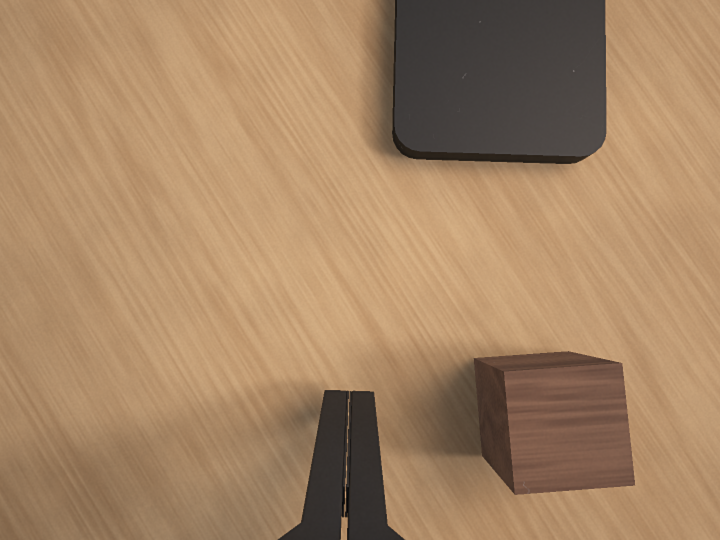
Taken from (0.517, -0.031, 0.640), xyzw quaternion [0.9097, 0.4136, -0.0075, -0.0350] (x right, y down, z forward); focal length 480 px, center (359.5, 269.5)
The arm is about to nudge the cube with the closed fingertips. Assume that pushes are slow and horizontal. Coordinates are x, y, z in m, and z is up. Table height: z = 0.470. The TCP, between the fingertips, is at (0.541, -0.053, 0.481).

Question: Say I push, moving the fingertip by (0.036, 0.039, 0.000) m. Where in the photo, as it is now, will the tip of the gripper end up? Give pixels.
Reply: (511, 409)

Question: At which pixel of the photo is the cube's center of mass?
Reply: (545, 414)

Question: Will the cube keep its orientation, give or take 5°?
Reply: Yes.
